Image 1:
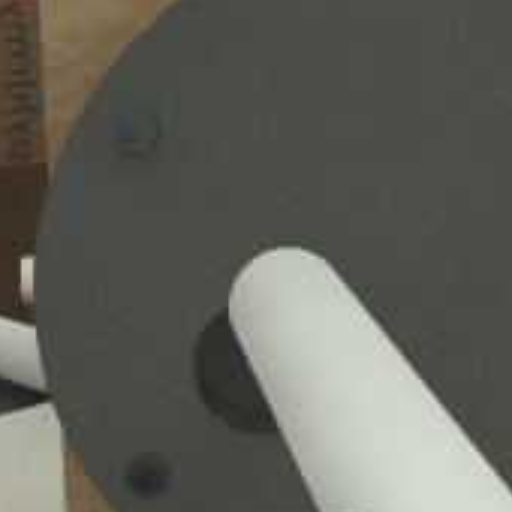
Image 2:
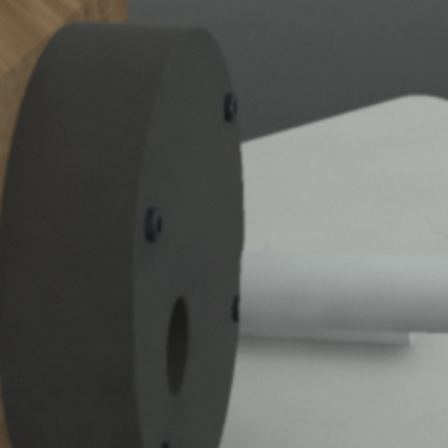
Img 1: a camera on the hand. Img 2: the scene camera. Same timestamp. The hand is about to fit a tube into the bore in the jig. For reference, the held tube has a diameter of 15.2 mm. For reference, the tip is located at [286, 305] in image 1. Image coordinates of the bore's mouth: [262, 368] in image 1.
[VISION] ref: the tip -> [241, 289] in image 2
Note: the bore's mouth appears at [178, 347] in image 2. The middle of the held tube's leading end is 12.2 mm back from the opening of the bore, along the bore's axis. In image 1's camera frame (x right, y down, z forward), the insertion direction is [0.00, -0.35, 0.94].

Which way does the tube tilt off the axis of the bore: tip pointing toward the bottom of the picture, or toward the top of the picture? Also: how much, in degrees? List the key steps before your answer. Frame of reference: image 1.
Tip at [286, 305]
50 mm back along its center line: [366, 433]
If it were straight, that would be at [290, 410]
The difference has a component of 24.8 px toward the bottom of the picture
At about 9.6 px/mm, that's 24.8 / 9.6 = 2.6 mm
Its rear end leans asin(2.6 / 50) = 3° that way, so its tip points toward the top of the picture
Final answer: Up, 3°
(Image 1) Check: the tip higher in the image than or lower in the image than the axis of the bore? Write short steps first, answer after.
Tip at [286, 305], bore at [262, 368]
Gap along the axis ≈ 12.2 mm
Pushed straight in, it lands at [286, 287]
Its miss has a component of 81.6 px toward the top of the picture
Scale that way ≈ 7.04 px/mm
Offset = 81.6 / 7.04 = 11.6 mm
Final answer: Higher
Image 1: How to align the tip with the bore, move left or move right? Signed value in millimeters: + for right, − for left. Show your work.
Tip at [286, 305], bore at [262, 368]
Gap along the axis ≈ 12.2 mm
Pushed straight in, it lands at [286, 287]
Its miss has a component of 23.8 px right
Scale that way ≈ 7.15 px/mm
Offset = 23.8 / 7.15 = 3.3 mm
Final answer: -3.3
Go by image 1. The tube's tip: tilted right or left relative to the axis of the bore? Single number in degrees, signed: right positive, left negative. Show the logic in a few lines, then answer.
Tip at [286, 305]
50 mm back along its center line: [366, 433]
If it were straight, that would be at [290, 410]
The difference has a component of 76.2 px right
At about 9.97 px/mm, that's 76.2 / 9.97 = 7.6 mm
Its rear end leans asin(7.6 / 50) = 9° that way, so its tip points left
Final answer: -9
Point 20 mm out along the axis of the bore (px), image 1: [261, 407]
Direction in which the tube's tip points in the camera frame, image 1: [-0.15, -0.39, 0.91]
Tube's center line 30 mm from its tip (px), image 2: [394, 293]
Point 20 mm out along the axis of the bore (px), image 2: [279, 351]
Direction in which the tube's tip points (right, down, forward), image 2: [-0.99, -0.03, -0.11]
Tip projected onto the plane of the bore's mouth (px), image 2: [179, 286]
